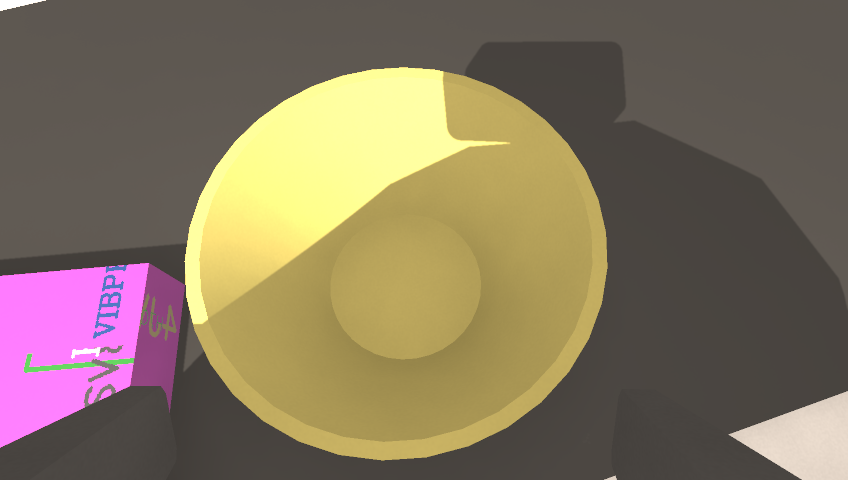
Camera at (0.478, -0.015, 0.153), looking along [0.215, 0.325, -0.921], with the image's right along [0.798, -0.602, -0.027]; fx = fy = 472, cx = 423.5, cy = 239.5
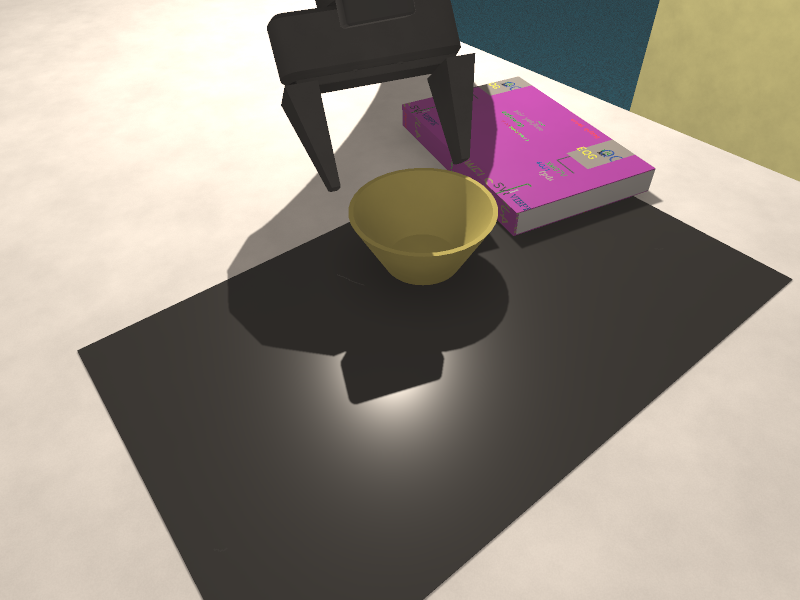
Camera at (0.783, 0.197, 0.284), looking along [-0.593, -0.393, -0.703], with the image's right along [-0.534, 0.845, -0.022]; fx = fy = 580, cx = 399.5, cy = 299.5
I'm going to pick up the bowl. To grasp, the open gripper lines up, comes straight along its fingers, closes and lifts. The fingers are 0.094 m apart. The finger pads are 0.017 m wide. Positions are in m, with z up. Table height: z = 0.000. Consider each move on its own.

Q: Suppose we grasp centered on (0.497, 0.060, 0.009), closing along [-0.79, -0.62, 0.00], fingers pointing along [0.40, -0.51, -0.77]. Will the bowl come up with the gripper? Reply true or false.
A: false

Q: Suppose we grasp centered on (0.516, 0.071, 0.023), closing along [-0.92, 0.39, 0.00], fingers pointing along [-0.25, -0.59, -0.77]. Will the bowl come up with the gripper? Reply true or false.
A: false
